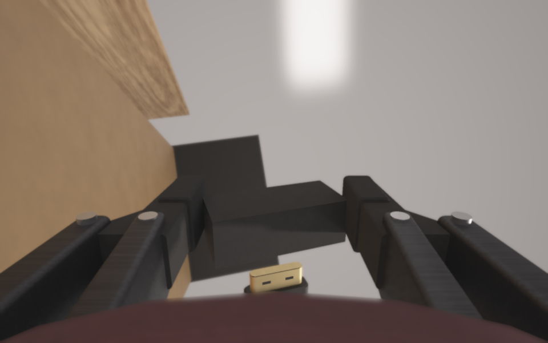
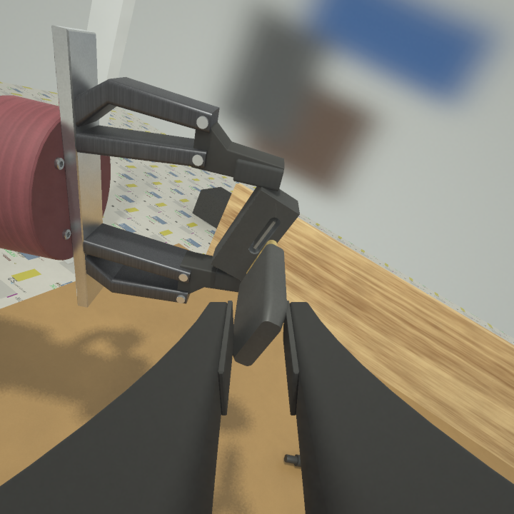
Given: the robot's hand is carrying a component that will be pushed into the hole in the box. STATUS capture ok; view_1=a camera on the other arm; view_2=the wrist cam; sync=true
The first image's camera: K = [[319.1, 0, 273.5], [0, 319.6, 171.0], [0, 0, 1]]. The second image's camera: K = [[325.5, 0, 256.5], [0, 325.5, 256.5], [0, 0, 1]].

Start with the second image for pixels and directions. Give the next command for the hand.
Turn the component 3° clockwise, as seen from its rear end. Move the component 1 mm to the right and 3 mm toward the viewer. Then slide it straight in.

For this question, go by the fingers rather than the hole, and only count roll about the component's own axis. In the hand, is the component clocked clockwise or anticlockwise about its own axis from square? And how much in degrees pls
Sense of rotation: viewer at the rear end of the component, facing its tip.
clockwise, 30°

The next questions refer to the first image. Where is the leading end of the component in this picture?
[276, 268]

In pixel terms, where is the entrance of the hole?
[283, 232]

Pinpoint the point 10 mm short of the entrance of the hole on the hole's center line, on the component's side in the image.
[283, 256]

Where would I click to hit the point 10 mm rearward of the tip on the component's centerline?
[276, 290]

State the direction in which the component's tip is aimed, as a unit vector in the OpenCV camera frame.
[-0.01, -0.94, -0.33]

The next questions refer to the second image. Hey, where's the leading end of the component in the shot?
[261, 259]

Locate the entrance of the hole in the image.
[264, 236]

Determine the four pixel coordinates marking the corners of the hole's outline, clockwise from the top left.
[272, 215], [282, 221], [256, 255], [247, 250]

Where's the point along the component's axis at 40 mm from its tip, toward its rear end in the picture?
[257, 324]

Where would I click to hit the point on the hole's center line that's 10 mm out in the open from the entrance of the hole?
[263, 247]

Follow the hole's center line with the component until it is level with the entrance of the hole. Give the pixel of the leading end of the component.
[262, 241]

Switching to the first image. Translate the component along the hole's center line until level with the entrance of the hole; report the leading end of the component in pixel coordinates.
[276, 232]
